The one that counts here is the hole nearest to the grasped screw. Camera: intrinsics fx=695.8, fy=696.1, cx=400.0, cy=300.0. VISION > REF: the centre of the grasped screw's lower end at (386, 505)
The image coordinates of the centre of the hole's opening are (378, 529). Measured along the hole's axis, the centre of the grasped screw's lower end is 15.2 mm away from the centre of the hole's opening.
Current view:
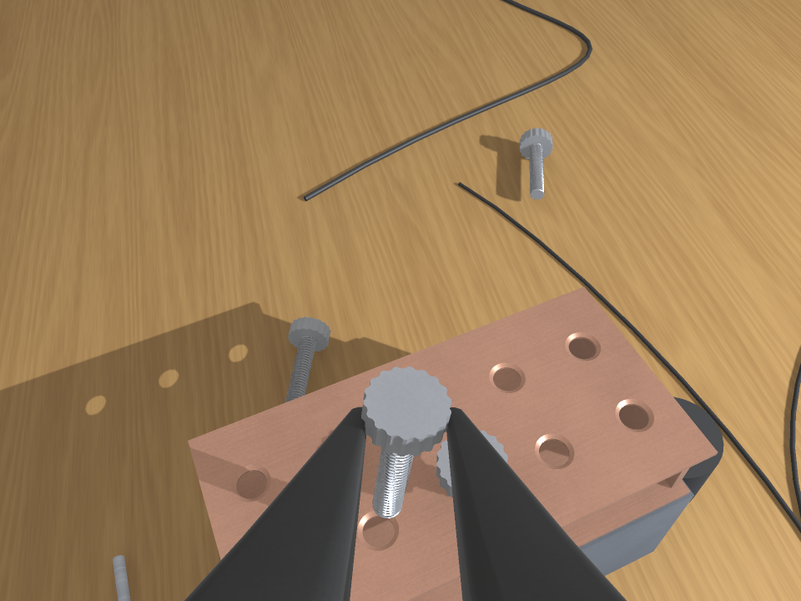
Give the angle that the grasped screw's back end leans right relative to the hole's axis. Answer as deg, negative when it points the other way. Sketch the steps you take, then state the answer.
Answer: Tip at (386, 505)
30 mm back along its center line: (399, 443)
If it were straight, that would be at (380, 453)
The difference has a component of 20.1 px right
At about 4.34 px/mm, that's 20.1 / 4.34 = 4.6 mm
Its back end leans asin(4.6 / 30) = 9° that way, so its tip points left
Answer: 9

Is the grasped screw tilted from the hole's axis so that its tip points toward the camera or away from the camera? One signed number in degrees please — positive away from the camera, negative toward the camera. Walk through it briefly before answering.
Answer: Tip at (386, 505)
30 mm back along its center line: (399, 443)
If it were straight, that would be at (380, 453)
The difference has a component of 7.8 px away from the camera
At about 3.95 px/mm, that's 7.8 / 3.95 = 2.0 mm
Its back end leans asin(2.0 / 30) = 4° that way, so its tip points toward the camera
Answer: -4

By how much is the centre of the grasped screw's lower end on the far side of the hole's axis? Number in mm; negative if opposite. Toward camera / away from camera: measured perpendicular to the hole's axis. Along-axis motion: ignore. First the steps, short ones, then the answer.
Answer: Tip at (386, 505), hole at (378, 529)
Gap along the axis ≈ 15.2 mm
Pushed straight in, it lands at (389, 526)
Its miss has a component of 1.4 px away from the camera
Scale that way ≈ 3.51 px/mm
Offset = 1.4 / 3.51 = 0.4 mm
Answer: 0.4

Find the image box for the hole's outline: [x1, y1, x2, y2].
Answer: [362, 514, 394, 546]

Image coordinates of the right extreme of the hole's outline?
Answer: (394, 527)

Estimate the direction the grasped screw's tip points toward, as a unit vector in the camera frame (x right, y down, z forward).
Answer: [-0.11, 0.69, 0.72]
